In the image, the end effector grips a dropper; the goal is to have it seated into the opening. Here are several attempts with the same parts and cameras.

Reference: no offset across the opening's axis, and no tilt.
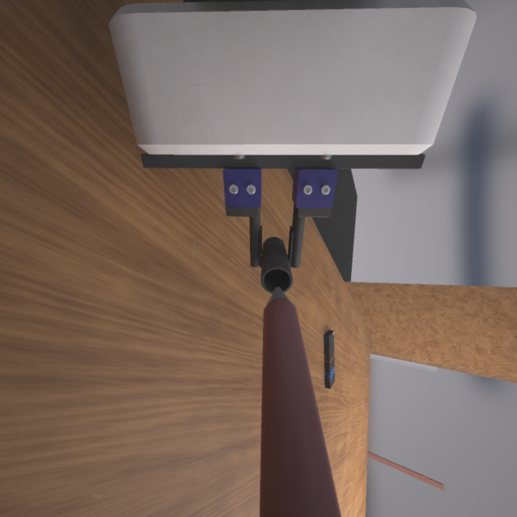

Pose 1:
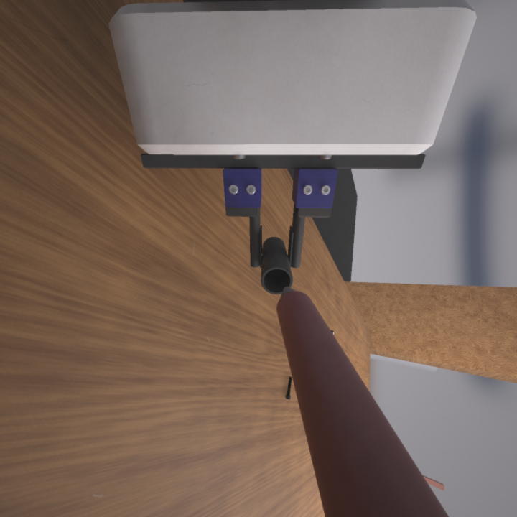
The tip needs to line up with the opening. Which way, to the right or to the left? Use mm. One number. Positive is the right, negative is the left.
-3.9
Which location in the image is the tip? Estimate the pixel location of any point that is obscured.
[286, 288]
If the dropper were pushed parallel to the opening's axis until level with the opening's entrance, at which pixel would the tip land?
[284, 276]
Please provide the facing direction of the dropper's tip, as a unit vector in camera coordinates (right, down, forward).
[-0.03, -0.24, 0.97]

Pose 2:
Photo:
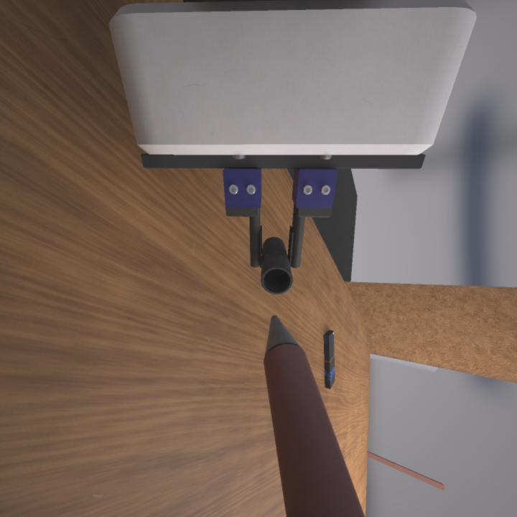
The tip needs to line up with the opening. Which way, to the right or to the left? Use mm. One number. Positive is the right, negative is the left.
2.3
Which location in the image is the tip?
[274, 317]
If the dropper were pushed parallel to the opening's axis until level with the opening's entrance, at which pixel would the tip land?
[272, 281]
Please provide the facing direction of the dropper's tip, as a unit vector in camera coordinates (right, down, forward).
[-0.11, -0.45, 0.89]

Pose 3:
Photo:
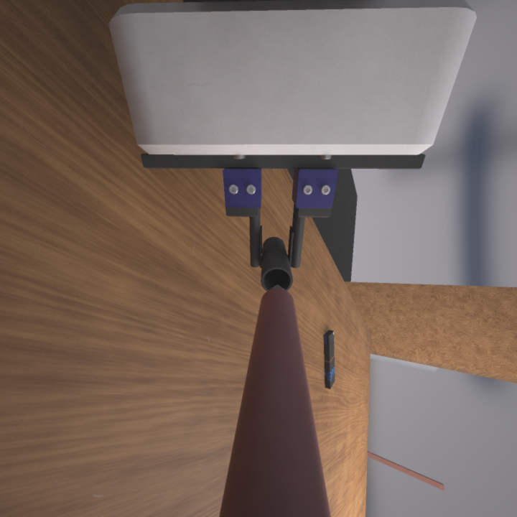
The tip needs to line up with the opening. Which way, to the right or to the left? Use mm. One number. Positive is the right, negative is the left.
0.0
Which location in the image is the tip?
[277, 287]
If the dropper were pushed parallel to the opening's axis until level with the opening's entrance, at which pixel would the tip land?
[276, 281]
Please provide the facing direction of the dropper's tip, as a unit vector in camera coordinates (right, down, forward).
[0.09, -0.23, 0.97]

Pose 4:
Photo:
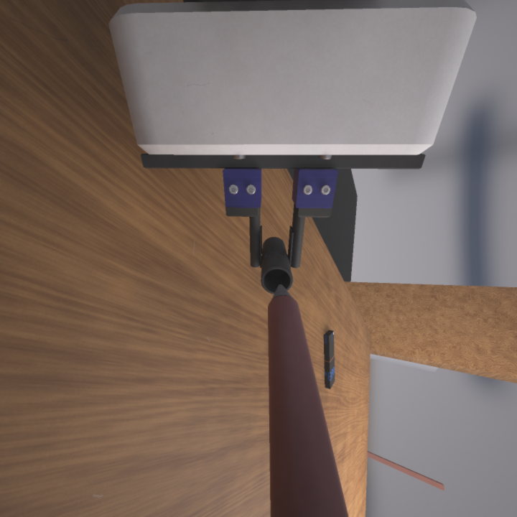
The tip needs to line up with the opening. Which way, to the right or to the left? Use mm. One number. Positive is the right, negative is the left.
-1.4
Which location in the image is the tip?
[280, 286]
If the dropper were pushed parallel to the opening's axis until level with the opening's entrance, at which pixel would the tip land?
[280, 285]
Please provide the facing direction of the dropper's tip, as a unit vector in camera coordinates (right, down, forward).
[0.03, -0.40, 0.92]

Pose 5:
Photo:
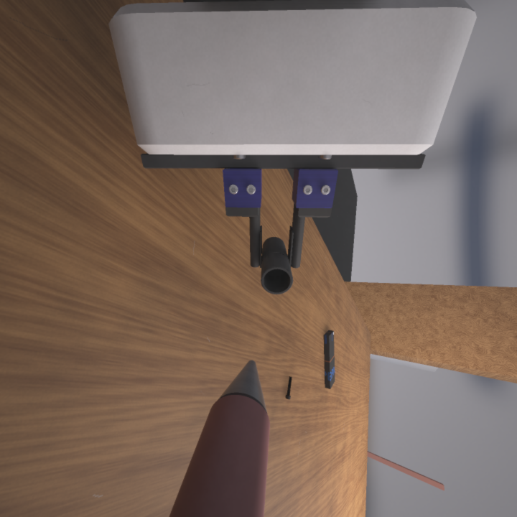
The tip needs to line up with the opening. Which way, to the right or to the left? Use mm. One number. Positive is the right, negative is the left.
9.4
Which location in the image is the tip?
[251, 363]
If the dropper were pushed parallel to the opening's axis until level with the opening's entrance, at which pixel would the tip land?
[257, 282]
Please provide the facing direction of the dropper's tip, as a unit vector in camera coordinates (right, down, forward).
[0.12, -0.18, 0.98]

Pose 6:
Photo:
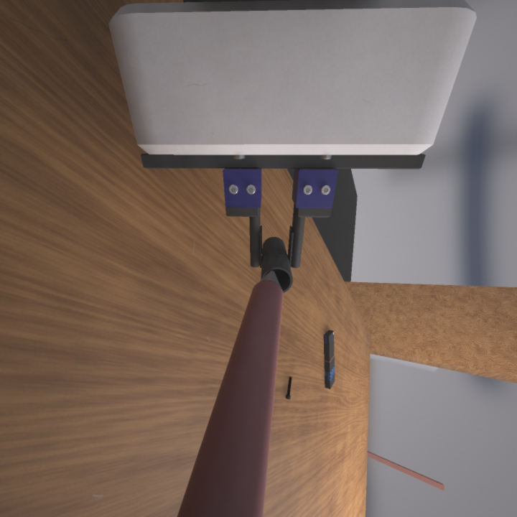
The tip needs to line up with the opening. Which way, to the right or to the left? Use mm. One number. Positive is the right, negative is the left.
2.0
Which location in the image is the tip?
[272, 272]
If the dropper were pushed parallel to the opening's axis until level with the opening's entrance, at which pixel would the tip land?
[272, 272]
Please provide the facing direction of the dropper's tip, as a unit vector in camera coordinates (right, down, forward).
[0.16, -0.43, 0.89]

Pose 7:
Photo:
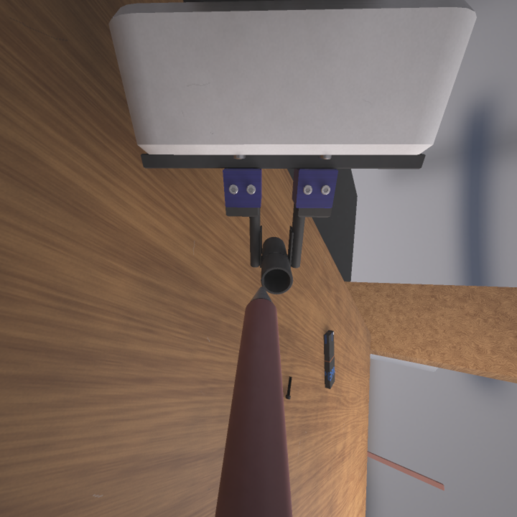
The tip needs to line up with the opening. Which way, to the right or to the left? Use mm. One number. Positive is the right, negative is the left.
7.4
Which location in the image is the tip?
[261, 288]
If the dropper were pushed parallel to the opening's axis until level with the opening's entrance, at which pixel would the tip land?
[261, 285]
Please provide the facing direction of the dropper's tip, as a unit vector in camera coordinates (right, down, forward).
[0.03, -0.40, 0.92]
